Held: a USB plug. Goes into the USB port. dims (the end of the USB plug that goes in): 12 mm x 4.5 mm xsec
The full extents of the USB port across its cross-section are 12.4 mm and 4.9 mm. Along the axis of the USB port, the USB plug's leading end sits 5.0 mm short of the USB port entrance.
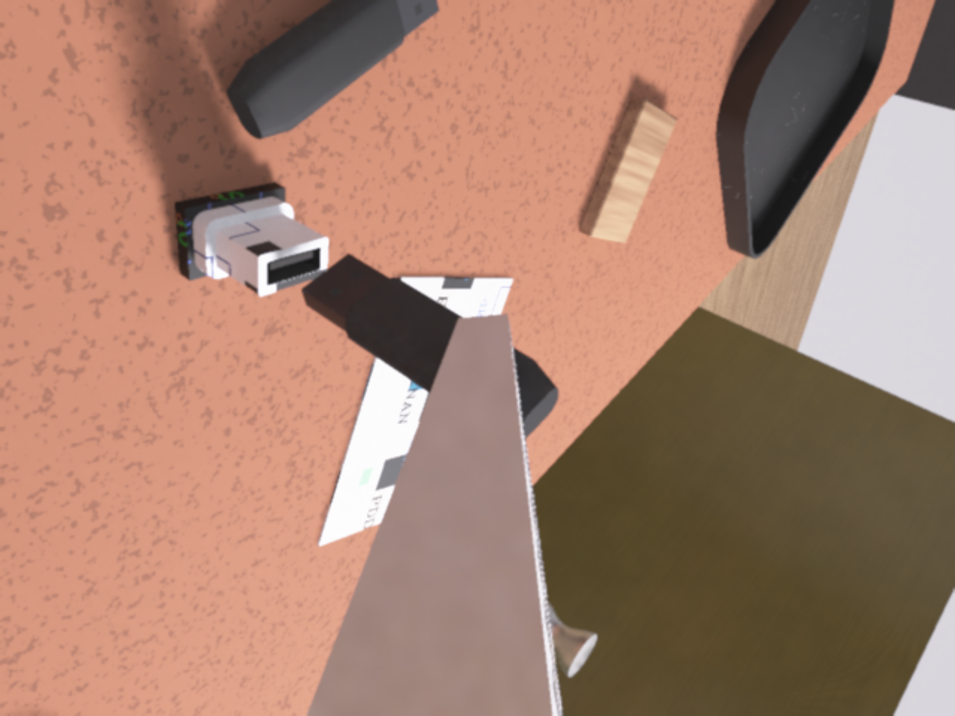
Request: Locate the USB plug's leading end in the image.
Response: (327, 278)
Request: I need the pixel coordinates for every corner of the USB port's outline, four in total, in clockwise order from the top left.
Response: (266, 262), (321, 246), (320, 269), (266, 286)
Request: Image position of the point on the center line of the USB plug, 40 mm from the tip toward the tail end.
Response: (494, 385)
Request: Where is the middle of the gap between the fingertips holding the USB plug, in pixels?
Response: (491, 361)
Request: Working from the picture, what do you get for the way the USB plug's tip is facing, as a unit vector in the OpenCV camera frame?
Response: [-0.76, -0.48, 0.43]
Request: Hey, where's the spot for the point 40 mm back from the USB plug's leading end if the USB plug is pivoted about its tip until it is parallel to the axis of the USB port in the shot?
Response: (492, 376)
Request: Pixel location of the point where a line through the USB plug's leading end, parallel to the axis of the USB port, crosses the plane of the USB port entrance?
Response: (309, 268)
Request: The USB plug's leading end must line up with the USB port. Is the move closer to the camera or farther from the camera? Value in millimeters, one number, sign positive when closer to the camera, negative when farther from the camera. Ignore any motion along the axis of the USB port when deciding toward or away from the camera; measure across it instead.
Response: 4
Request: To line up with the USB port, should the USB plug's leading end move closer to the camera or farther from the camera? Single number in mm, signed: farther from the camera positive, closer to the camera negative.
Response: -4
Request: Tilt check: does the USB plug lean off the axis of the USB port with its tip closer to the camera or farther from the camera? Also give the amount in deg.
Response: closer, 3.4 degrees
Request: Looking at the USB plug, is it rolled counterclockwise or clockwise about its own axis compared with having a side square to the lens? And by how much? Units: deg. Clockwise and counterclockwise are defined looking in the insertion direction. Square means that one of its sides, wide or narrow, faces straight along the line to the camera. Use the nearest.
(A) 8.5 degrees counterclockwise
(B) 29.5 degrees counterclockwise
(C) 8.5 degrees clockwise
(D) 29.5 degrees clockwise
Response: D
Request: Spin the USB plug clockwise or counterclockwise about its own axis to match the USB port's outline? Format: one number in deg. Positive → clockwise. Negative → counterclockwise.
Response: 21.2
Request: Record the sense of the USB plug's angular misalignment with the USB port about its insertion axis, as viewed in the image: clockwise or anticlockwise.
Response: anticlockwise
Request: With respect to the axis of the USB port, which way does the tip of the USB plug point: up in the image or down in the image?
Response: up
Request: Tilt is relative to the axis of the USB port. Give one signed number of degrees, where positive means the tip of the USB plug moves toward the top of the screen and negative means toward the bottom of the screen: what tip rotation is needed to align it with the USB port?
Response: -1.6
